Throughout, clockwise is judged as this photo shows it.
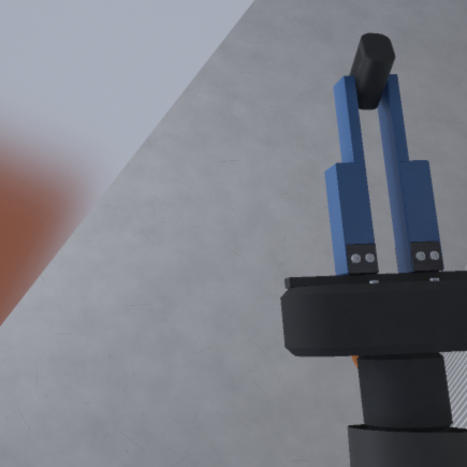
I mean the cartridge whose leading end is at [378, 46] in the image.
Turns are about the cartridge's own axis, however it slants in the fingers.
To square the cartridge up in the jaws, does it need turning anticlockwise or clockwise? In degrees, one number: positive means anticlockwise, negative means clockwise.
7
